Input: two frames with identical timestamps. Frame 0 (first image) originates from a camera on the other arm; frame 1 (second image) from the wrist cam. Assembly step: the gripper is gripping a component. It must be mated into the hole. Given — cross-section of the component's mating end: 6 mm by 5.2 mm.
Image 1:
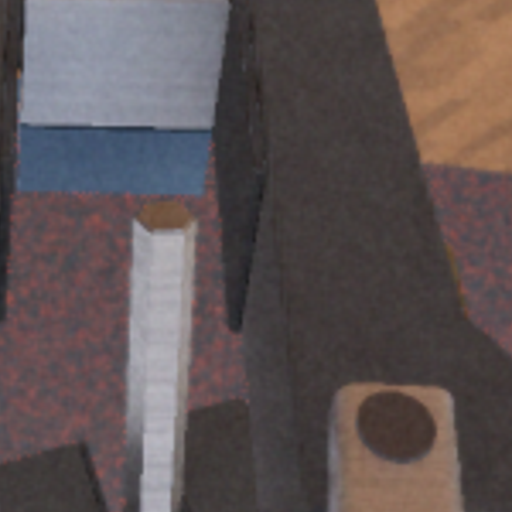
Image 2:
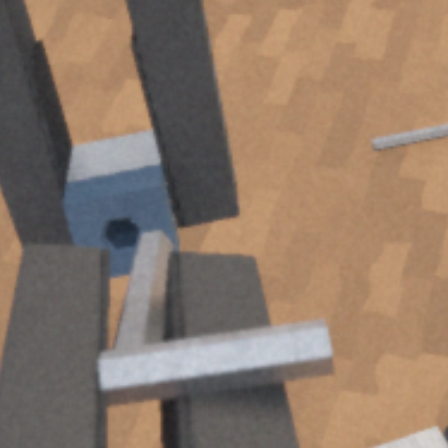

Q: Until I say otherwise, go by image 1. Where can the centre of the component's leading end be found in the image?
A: (165, 215)
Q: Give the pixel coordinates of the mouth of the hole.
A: (107, 127)
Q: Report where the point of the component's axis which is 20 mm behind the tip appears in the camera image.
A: (157, 384)
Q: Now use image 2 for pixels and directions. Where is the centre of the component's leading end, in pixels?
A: (154, 247)
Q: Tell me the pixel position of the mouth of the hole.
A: (122, 235)
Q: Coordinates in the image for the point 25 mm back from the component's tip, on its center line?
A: (147, 289)
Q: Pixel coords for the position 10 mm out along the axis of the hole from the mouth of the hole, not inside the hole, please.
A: (119, 265)
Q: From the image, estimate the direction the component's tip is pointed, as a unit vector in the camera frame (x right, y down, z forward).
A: [0.11, -0.20, 0.97]
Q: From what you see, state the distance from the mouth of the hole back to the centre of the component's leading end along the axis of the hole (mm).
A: 9.8
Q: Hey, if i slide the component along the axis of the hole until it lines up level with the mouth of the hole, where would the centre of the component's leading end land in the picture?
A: (155, 218)
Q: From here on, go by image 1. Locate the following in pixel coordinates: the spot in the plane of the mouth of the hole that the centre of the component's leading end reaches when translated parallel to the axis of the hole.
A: (174, 146)
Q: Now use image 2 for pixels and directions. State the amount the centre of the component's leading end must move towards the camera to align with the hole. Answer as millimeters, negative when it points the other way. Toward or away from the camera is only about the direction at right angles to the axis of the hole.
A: -3.5
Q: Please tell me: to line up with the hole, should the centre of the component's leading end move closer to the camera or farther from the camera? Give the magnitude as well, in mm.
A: 3.5 mm farther
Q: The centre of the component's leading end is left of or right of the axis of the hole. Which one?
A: right
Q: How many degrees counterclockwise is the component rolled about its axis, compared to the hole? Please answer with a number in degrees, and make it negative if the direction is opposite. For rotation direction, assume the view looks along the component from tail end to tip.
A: -2
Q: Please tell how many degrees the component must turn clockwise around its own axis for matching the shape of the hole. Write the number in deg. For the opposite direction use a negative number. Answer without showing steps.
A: -2
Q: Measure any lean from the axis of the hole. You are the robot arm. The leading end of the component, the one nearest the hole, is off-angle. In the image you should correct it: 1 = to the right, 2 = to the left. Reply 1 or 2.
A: 2
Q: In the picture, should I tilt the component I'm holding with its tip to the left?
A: Yes
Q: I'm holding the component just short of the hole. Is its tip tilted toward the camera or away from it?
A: Away from the camera.
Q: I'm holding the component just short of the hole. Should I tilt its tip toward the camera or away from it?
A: Toward the camera.
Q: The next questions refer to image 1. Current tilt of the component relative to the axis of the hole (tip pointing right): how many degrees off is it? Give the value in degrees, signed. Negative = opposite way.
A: -4
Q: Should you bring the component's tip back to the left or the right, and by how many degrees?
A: The right, 4°
